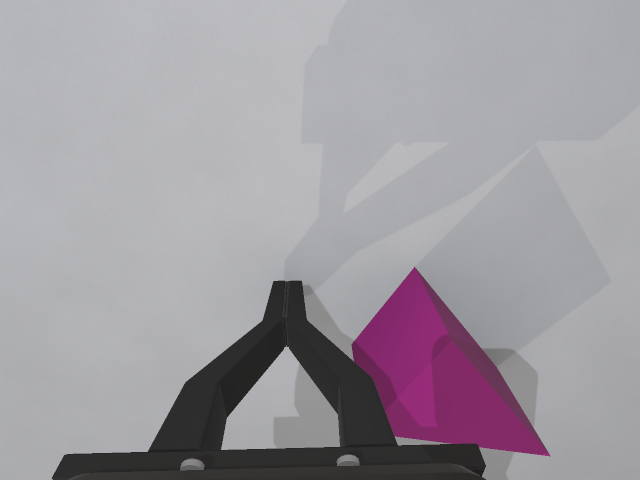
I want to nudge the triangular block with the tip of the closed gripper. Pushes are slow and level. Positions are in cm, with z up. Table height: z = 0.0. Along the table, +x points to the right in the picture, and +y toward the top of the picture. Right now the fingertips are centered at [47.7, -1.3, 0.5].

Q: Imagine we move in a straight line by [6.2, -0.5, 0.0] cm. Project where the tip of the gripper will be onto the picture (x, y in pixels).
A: [442, 303]

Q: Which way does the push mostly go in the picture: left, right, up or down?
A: right

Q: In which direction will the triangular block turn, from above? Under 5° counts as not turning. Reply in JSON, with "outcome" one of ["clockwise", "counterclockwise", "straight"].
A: {"outcome": "clockwise"}

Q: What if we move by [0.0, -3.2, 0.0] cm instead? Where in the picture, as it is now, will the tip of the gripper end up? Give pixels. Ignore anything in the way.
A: [291, 357]

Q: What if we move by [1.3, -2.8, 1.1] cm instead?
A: [321, 369]

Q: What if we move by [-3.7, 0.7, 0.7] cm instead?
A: [186, 291]

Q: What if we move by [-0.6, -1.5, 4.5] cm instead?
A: [262, 417]

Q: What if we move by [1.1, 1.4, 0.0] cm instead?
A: [317, 264]
